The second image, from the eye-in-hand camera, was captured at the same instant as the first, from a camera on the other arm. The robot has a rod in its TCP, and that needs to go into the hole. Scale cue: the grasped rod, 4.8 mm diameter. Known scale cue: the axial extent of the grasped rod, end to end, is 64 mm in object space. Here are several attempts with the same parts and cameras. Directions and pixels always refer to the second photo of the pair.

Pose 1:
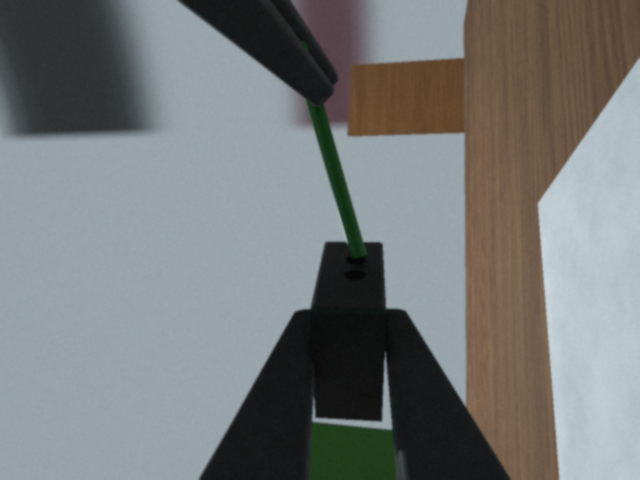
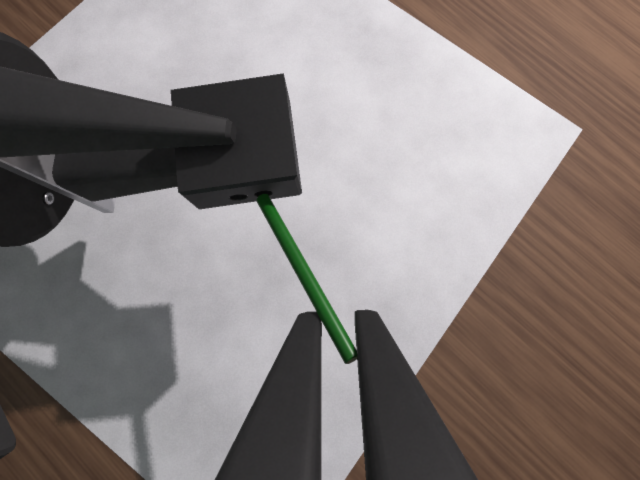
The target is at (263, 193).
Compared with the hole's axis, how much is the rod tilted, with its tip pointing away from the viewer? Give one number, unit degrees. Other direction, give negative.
21
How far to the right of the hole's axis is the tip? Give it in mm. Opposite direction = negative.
-0.6
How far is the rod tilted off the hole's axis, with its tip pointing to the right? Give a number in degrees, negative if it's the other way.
-18
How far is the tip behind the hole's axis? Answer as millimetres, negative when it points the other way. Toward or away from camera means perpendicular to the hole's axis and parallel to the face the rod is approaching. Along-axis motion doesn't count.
1.0

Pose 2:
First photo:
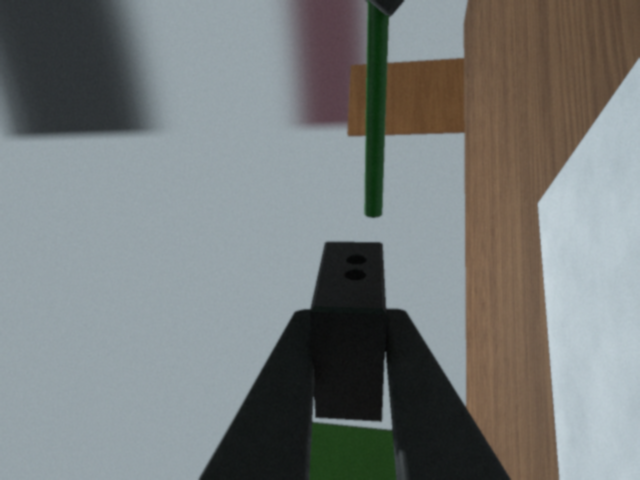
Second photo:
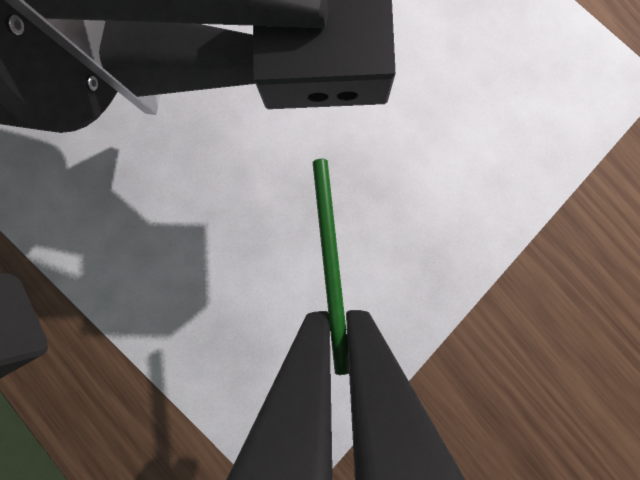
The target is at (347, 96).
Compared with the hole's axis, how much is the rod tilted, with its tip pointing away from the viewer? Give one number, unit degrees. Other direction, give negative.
0
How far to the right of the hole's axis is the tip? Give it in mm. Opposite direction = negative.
-9.0
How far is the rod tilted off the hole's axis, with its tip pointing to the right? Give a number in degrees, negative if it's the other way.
-4
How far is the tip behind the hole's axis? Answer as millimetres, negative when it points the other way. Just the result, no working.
4.6

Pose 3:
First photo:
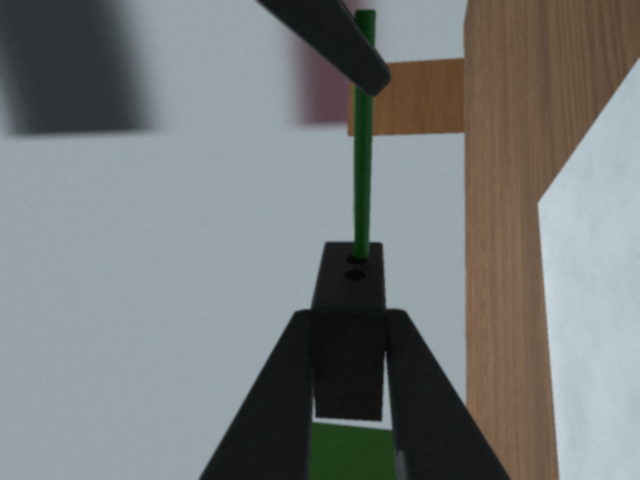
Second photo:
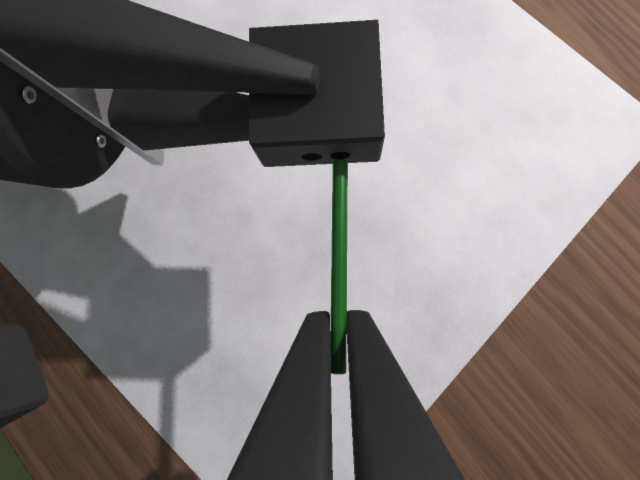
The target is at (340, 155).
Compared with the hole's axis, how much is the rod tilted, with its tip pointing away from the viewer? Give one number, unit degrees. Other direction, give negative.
-1
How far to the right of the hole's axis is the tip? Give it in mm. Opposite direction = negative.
0.0
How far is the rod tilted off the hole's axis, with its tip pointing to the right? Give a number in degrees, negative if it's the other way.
3
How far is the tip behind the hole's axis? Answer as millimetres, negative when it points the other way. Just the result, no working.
1.4

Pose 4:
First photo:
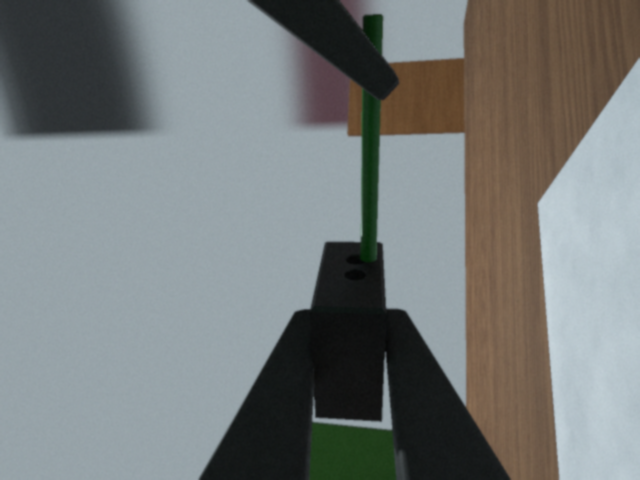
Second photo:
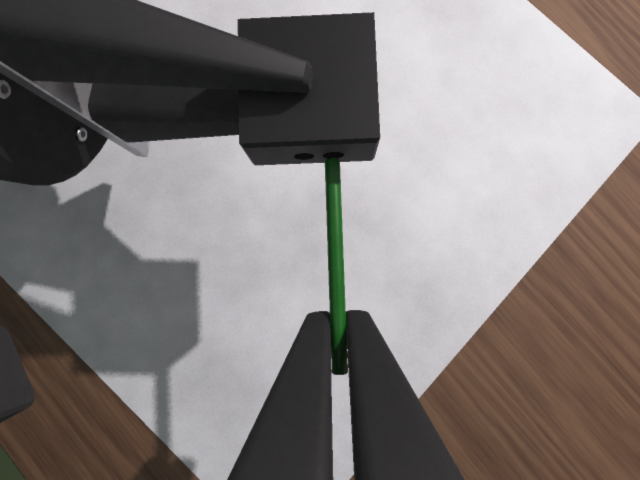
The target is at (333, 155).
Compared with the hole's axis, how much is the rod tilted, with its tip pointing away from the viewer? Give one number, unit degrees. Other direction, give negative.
0
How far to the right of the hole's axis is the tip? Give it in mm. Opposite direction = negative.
-0.4
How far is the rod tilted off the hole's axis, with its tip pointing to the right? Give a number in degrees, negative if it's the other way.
0
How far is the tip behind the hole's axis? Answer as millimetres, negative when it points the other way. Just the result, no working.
3.6

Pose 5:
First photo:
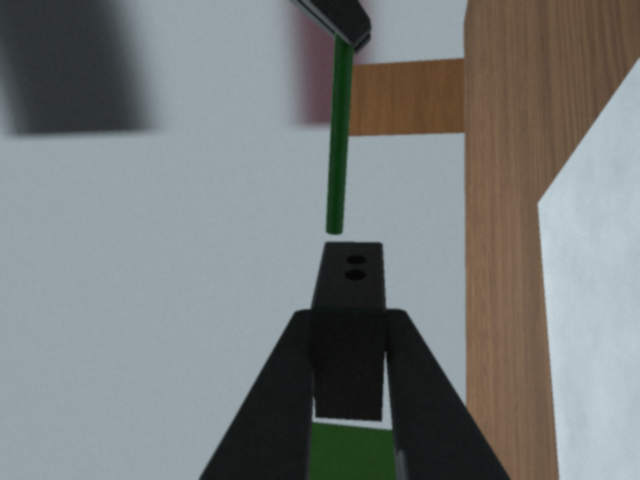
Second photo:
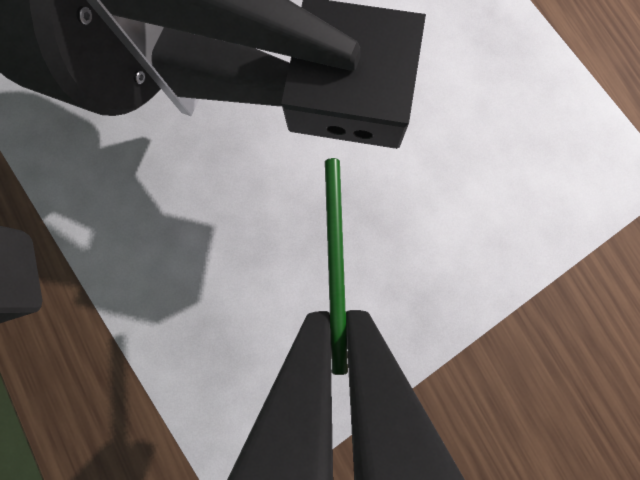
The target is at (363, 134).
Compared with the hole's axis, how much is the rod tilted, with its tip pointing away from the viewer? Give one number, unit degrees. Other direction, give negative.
-3
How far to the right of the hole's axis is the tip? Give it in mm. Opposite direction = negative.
-8.2
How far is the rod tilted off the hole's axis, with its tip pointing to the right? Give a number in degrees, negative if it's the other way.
-12
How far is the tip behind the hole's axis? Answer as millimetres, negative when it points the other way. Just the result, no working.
-5.5
